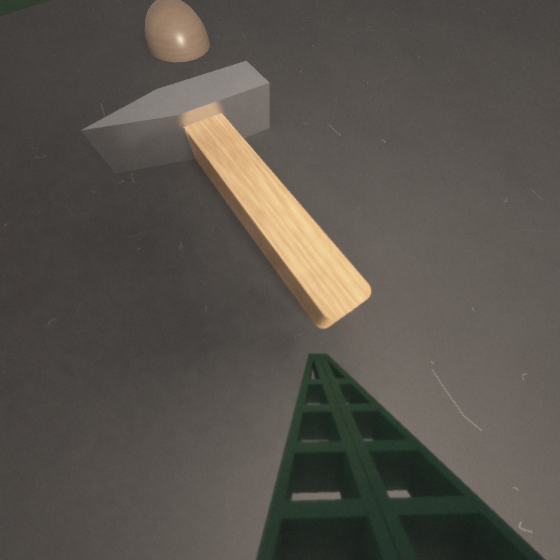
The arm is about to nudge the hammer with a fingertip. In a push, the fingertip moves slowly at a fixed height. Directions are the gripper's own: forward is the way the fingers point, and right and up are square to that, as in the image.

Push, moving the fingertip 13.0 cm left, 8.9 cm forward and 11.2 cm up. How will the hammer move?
It slides, and turns clockwise by about 15° (seen from above).

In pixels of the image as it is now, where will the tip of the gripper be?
(102, 123)
